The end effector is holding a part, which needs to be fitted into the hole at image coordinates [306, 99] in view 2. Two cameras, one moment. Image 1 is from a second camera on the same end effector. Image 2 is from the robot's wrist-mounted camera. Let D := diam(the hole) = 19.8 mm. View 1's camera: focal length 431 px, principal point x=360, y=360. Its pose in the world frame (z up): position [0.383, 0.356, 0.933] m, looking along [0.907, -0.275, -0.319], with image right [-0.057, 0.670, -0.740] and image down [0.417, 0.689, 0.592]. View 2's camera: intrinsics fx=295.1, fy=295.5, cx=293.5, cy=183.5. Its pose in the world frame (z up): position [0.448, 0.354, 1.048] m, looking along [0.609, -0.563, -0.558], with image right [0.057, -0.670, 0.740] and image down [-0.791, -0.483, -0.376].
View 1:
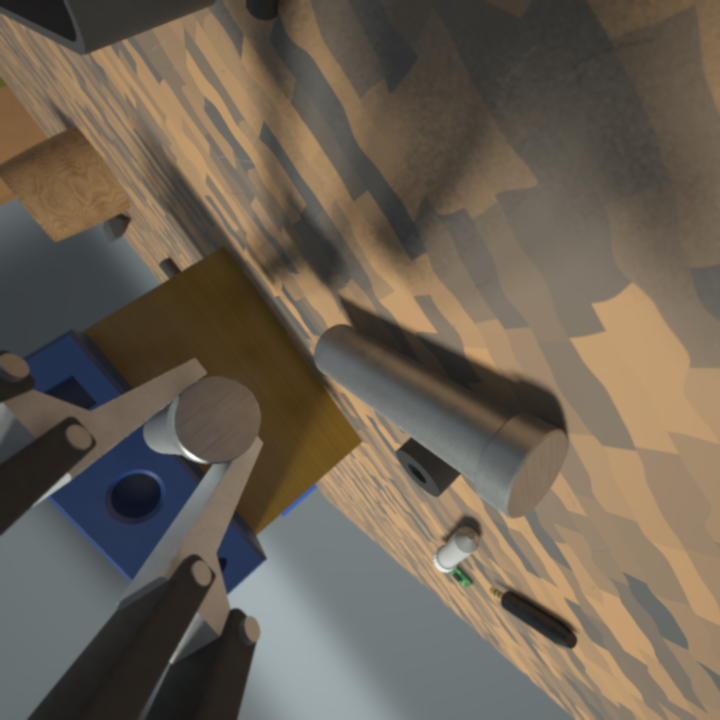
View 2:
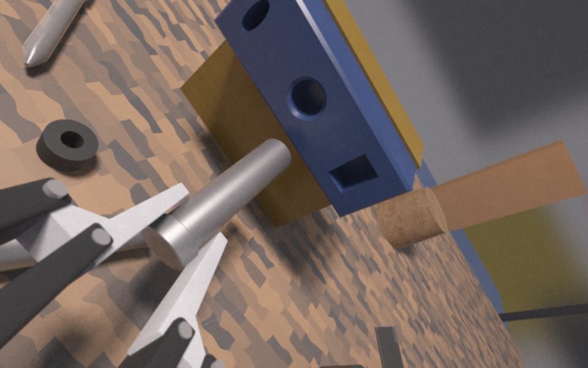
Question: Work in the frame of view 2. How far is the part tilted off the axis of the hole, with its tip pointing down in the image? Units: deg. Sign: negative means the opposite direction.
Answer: -10
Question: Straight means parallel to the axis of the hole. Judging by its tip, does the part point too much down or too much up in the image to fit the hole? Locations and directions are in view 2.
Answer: up
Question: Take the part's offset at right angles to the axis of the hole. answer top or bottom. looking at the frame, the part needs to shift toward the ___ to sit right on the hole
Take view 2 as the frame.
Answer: top
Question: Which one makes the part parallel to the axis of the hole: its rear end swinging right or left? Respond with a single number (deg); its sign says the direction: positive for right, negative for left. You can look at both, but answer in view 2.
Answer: 9
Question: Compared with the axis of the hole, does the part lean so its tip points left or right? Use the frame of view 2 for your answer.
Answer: Right
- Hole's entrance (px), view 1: x=136, y=496
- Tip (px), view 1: x=168, y=430
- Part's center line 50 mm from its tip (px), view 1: x=194, y=424
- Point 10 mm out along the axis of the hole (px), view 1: x=134, y=504
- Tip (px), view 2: x=276, y=153
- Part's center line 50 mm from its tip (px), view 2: x=216, y=203
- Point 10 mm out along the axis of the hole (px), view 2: x=299, y=102
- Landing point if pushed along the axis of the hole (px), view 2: x=285, y=147
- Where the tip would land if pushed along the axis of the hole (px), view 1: x=169, y=426
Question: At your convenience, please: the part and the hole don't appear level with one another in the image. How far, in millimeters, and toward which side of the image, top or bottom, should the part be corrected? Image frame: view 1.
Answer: Toward the bottom, 30.0 mm
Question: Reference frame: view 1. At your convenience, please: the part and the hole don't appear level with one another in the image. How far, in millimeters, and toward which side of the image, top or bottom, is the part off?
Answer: Toward the top, 30.0 mm
